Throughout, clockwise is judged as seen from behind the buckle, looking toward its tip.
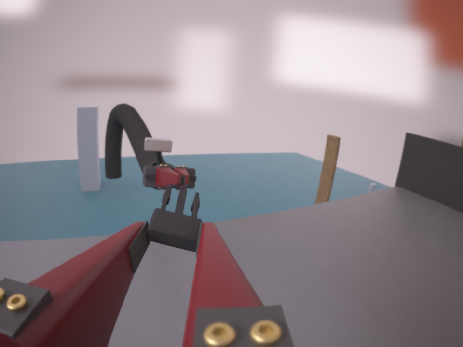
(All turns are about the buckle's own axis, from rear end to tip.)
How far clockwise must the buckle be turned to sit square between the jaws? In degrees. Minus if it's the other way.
-18.1
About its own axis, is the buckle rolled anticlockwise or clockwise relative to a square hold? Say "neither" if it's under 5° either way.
clockwise
